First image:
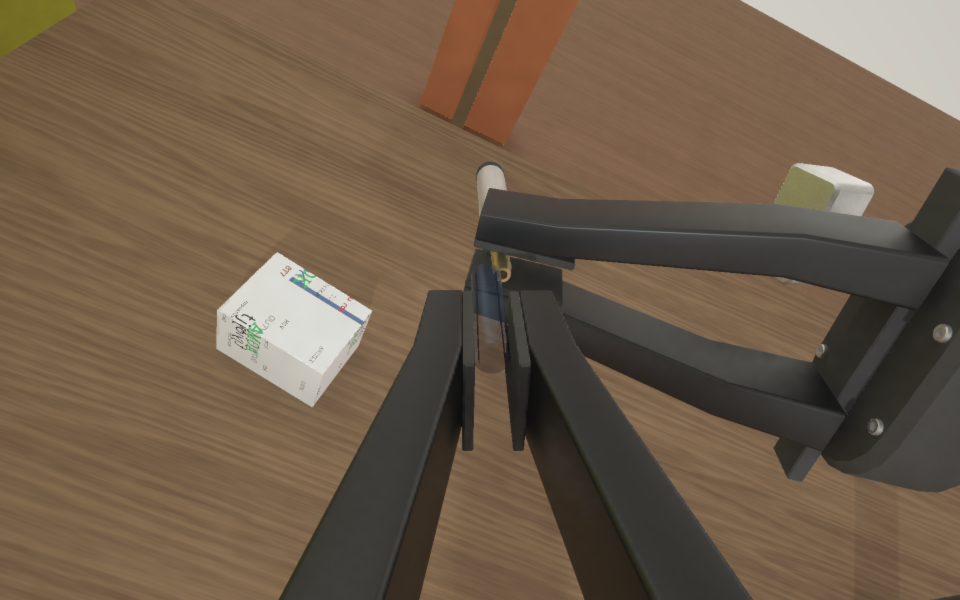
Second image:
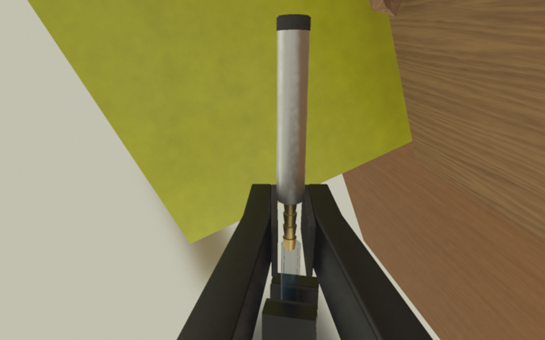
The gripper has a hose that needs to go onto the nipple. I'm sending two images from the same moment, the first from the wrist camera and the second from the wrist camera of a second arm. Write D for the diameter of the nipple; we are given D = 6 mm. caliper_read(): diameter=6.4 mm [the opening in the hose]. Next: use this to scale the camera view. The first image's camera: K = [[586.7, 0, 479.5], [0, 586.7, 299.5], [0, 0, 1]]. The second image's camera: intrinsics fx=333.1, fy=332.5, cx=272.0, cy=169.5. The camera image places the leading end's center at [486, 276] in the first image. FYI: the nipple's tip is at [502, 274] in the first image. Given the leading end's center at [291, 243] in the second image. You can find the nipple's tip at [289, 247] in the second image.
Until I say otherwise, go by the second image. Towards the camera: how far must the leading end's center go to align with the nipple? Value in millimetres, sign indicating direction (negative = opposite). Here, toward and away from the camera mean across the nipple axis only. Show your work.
The second image: leading end at [291, 243], nipple at [289, 247]
The first image: leading end at [486, 276], nipple at [502, 274]
Let g be the gap along the axis, d the offset away from the second image's camera, and s the offset to the right in the second image
s ≈ 0.7 mm
In the second image it looks -2.0 mm out along the axis: 0.85 g - 0.52 d = -2.0
In the first image it looks -4.8 mm across the axis (right is positive): -0.96 d - 0.27 s = -4.8
Solving: g = 0.6 mm, d = 4.8 mm
So: 4.8
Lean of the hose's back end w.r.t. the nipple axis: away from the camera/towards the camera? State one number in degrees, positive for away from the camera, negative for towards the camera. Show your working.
Leading end at [291, 243]
30 mm back along its center line: [289, 298]
If it were straight, that would be at [289, 298]
The difference has a component of 0.0 px towards the camera
At about 1.42 px/mm, that's 0.0 / 1.42 = 0.0 mm
Its back end leans asin(0.0 / 30) = 0° that way
So: 0
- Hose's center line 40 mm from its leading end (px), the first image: [491, 356]
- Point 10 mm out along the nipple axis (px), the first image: [504, 291]
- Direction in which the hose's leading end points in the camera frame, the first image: [-0.02, -0.50, 0.86]
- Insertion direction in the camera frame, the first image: [-0.02, -0.50, 0.86]
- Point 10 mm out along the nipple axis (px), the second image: [289, 267]
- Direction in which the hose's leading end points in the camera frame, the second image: [0.00, -0.95, -0.32]
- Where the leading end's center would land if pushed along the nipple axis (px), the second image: [291, 241]
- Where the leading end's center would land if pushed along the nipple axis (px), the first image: [485, 275]
